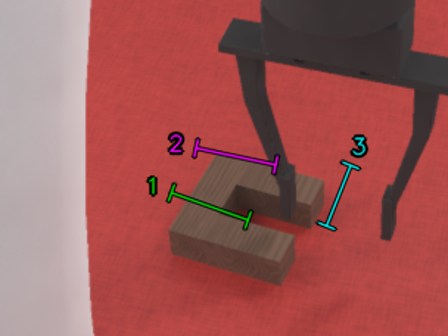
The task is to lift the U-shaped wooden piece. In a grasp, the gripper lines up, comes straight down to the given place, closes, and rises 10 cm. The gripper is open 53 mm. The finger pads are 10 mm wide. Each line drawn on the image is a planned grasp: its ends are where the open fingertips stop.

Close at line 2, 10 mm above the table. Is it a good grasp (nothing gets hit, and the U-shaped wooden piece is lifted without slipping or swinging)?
No.
